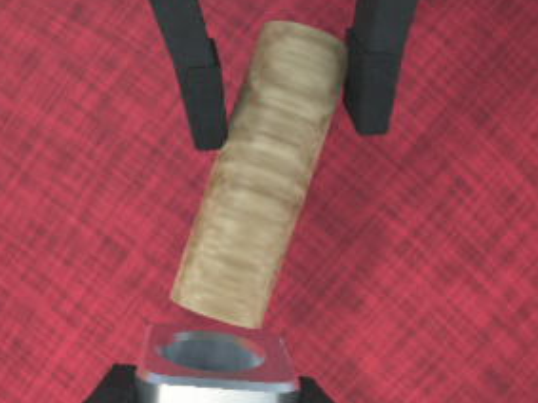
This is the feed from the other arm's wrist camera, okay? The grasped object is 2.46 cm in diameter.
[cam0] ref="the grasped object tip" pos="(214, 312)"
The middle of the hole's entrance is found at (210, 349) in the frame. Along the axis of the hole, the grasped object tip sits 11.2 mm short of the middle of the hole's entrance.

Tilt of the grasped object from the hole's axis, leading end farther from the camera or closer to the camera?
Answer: closer
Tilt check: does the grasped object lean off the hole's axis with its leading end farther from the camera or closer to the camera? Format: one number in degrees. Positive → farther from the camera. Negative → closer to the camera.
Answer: -9
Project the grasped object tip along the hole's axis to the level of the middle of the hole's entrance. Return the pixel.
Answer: (211, 352)
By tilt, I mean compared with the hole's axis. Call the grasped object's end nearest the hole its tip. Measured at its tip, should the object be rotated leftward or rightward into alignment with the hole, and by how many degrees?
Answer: Rightward, 13°
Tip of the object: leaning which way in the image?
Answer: Left
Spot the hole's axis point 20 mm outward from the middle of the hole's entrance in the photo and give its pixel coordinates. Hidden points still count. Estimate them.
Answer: (217, 277)
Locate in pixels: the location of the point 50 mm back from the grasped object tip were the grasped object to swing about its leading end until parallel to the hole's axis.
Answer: (233, 116)
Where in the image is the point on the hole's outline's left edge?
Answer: (162, 345)
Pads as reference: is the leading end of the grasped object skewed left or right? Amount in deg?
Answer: left, 26°
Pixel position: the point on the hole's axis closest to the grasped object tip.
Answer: (214, 309)
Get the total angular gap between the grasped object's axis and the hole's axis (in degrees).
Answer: 16°
